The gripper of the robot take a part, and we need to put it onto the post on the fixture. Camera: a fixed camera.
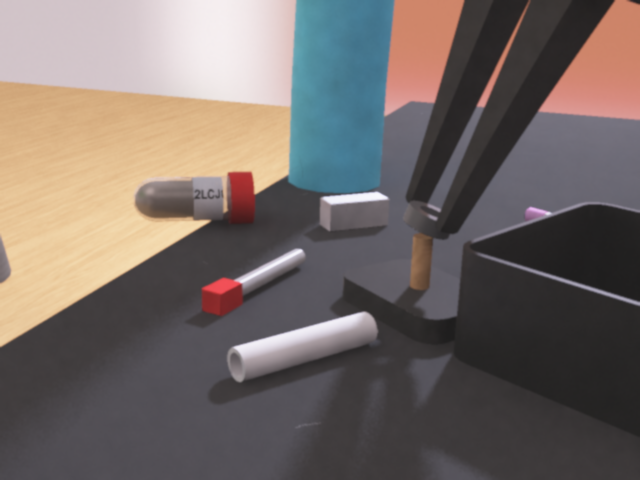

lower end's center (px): [425, 227]
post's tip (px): [423, 236]
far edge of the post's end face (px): [423, 233]
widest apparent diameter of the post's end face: 20 px
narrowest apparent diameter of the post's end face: 6 px
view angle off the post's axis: 72°
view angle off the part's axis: 75°
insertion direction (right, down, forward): [-0.03, 0.95, 0.31]
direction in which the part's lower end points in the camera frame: [-0.37, 0.87, 0.33]
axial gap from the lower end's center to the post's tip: 0.39 cm
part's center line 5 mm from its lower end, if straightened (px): [426, 217]
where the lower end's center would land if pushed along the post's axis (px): [424, 236]
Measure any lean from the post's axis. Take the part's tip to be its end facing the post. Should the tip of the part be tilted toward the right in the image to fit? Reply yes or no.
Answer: yes
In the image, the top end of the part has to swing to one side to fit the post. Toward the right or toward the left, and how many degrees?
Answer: Toward the left, 20°
